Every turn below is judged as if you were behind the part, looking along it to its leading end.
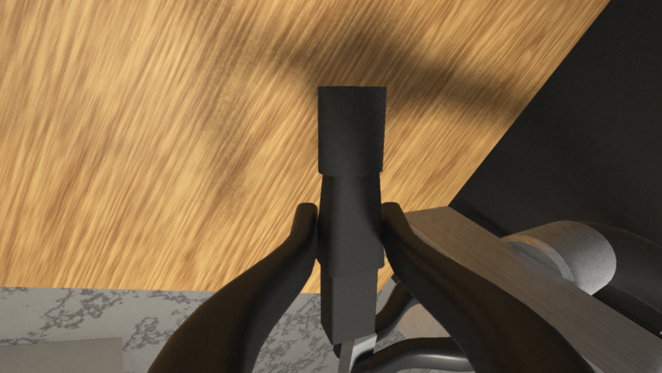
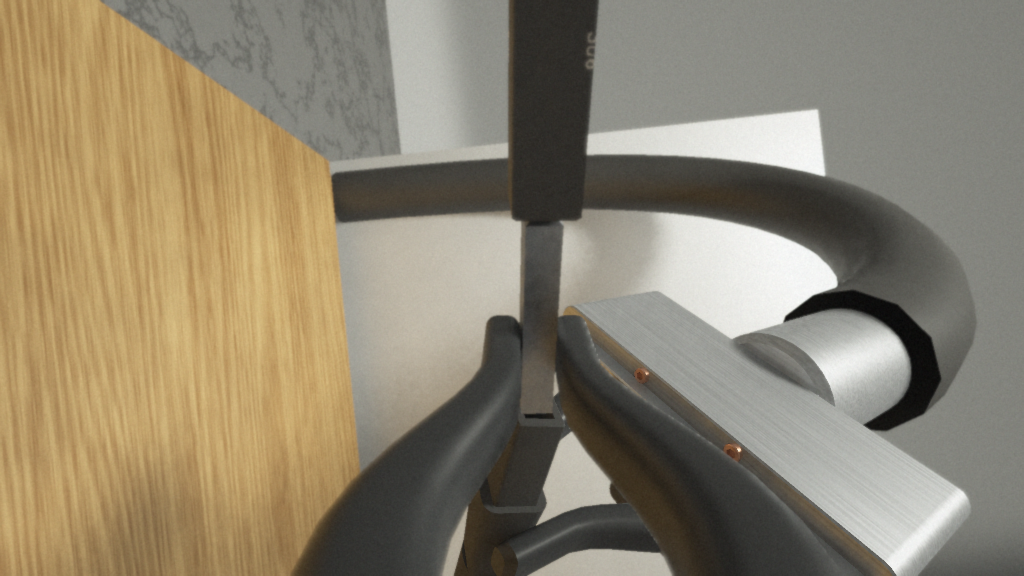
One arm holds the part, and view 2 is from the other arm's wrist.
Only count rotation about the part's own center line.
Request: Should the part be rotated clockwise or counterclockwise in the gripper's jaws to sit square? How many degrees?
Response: clockwise, 20.5°
